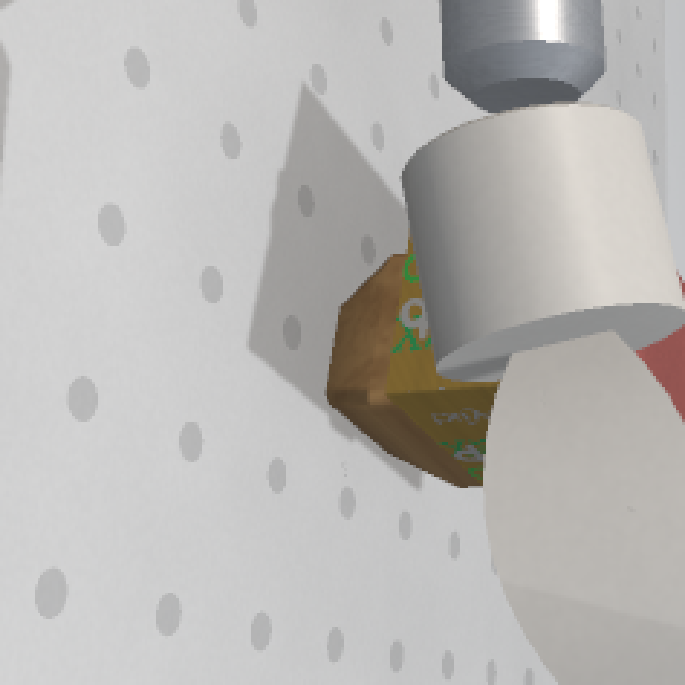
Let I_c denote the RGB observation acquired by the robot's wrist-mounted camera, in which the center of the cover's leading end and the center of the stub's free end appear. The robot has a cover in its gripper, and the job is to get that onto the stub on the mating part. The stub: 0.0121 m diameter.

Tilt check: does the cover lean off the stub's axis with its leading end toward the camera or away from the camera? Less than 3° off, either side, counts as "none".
Away
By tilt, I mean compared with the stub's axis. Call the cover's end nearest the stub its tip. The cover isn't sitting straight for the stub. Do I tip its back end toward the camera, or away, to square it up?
Away
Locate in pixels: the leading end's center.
[522, 155]
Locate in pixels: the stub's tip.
[526, 97]
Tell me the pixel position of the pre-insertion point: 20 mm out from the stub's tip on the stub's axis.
[540, 364]
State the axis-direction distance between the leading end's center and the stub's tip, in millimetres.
5.5 mm
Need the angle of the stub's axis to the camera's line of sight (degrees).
70°
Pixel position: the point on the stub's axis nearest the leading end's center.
[530, 168]
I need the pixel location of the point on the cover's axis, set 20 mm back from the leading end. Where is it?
[582, 431]
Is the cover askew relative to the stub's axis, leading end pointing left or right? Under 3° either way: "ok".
Left
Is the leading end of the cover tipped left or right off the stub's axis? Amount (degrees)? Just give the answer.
Left, 9°
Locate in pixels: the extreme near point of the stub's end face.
[525, 78]
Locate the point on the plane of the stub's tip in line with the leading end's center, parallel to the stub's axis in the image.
[518, 81]
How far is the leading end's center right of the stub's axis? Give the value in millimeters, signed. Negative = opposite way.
-0.5
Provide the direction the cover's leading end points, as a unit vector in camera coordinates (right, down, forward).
[-0.21, -0.93, 0.29]
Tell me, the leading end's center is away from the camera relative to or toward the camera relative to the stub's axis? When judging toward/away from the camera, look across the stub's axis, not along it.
Toward
